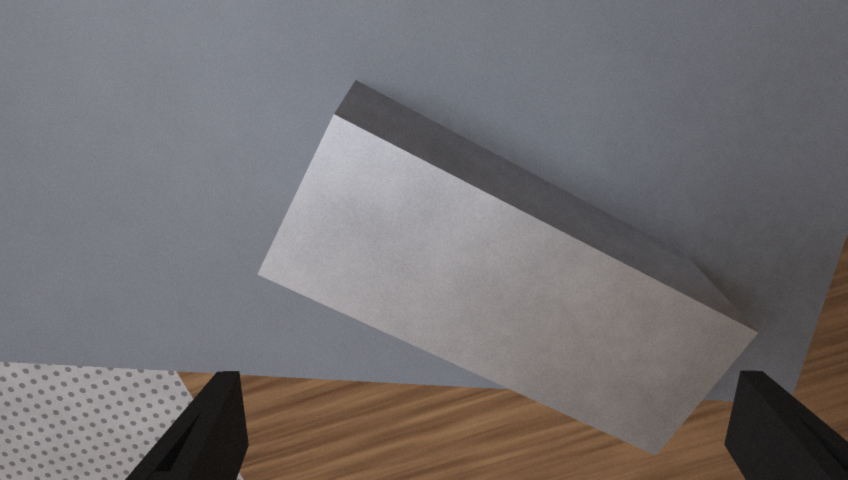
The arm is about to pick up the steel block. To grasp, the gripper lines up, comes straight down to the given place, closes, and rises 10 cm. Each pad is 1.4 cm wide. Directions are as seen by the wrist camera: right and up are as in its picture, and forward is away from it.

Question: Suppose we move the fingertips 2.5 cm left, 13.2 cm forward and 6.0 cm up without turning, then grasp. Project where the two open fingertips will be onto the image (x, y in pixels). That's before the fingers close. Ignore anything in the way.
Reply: [276, 145] and [486, 145]

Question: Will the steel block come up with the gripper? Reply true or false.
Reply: false
